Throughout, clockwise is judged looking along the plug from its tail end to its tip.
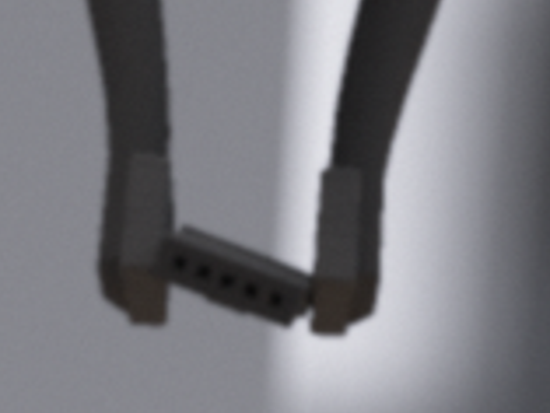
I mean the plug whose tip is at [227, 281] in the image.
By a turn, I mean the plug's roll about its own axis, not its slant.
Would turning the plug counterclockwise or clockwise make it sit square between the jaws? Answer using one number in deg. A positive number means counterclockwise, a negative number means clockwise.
-17
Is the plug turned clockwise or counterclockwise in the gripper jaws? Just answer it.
counterclockwise
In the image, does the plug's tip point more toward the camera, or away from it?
toward
